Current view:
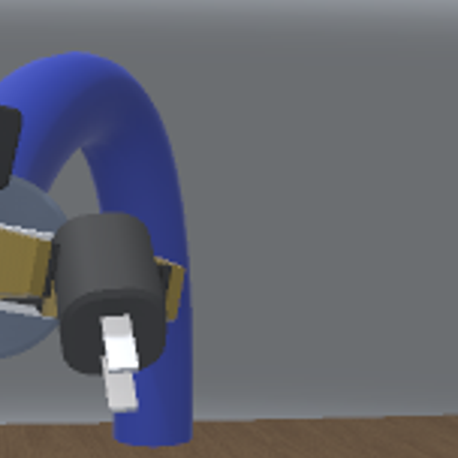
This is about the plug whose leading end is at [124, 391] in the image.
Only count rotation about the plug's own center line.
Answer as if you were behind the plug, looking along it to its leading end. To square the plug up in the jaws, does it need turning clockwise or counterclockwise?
counterclockwise

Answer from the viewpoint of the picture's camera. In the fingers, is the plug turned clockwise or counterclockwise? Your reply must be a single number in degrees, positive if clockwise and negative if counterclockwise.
-19.0

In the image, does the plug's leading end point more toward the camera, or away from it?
toward

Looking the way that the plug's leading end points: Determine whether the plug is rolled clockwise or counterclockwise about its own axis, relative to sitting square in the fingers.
clockwise
